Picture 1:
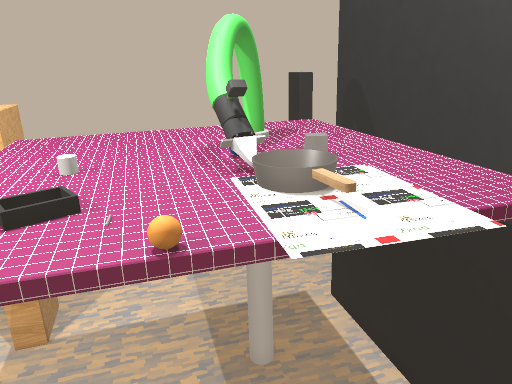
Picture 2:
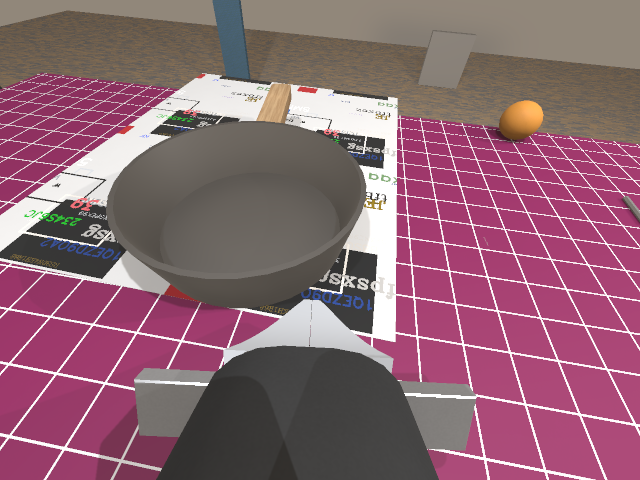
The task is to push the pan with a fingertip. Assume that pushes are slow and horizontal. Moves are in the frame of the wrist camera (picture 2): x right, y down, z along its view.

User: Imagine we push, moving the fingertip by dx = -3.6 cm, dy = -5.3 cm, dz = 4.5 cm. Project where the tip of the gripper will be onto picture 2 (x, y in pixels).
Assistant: (263, 218)

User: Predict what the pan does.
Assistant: It slides along with almost no turn.

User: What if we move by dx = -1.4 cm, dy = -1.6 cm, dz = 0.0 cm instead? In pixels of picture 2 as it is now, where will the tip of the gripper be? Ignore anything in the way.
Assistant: (285, 279)

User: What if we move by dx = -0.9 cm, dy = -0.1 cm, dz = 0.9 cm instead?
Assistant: (297, 303)

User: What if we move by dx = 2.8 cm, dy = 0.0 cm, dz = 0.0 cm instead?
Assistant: (362, 308)
